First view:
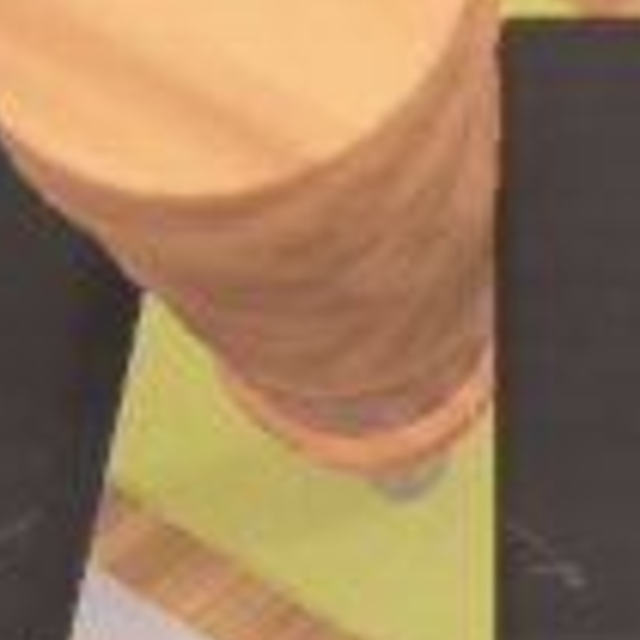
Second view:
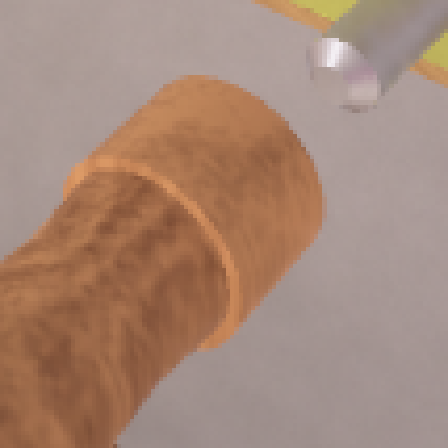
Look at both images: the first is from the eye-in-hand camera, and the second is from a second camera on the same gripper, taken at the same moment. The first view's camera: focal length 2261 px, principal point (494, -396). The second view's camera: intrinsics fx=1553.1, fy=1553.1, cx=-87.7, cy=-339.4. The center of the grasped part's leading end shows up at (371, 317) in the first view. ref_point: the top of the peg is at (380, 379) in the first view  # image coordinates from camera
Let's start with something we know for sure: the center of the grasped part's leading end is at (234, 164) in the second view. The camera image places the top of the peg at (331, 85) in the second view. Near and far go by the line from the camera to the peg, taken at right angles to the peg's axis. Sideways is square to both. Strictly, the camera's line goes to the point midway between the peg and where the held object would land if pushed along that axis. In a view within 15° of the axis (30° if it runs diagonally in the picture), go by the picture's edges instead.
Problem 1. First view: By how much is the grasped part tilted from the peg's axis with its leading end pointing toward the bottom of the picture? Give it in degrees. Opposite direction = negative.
-2
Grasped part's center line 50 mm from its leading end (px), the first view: (307, 165)
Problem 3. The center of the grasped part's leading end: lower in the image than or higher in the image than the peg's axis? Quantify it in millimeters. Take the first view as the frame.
Higher, 2 mm
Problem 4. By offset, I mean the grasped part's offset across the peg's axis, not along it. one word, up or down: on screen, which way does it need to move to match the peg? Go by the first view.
down
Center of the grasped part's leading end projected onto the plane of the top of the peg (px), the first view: (381, 352)
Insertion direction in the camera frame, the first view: [0.00, 0.45, 0.89]
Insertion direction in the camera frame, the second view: [0.69, -0.33, 0.64]
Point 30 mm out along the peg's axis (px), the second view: (136, 274)
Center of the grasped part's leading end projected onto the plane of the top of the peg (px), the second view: (316, 85)
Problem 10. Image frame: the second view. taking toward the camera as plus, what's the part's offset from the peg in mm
-1 mm
